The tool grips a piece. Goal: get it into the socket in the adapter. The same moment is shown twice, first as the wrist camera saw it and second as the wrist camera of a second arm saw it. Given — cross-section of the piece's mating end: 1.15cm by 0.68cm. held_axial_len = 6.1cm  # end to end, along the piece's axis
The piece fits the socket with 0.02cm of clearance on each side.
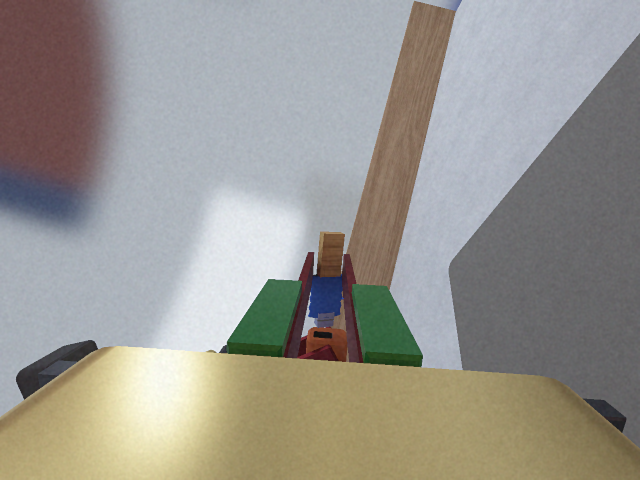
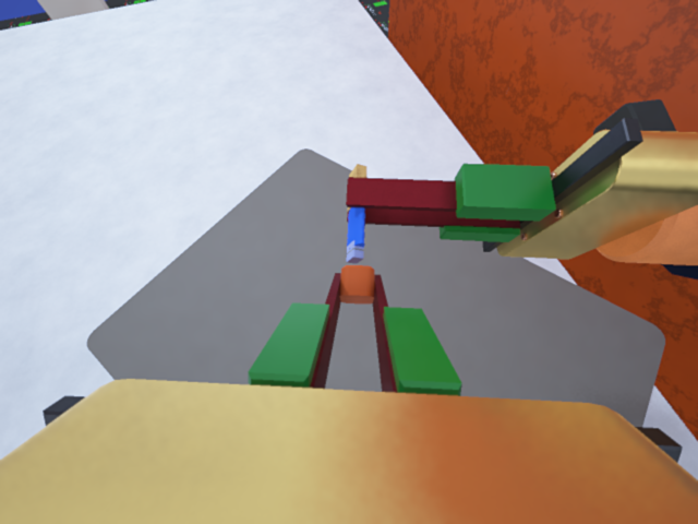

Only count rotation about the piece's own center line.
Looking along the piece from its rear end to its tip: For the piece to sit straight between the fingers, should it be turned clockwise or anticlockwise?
clockwise
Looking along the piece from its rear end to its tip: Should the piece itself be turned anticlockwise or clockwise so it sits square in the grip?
clockwise
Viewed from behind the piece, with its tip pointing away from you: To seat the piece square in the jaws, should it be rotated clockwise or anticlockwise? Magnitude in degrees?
22° clockwise
